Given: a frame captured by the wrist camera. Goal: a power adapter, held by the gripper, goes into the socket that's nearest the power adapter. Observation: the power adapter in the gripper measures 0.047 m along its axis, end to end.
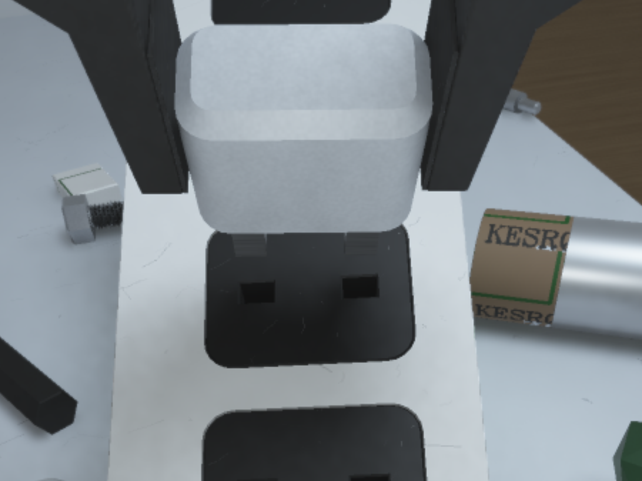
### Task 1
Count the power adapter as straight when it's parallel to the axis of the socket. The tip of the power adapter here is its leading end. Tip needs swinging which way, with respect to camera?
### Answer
Toward the camera.
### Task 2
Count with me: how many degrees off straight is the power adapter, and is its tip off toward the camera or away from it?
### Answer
3 degrees, away from the camera.
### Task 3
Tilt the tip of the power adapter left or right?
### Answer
Right
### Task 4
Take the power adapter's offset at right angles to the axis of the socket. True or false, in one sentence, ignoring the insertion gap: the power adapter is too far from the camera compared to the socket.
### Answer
True, it is too far from the camera.
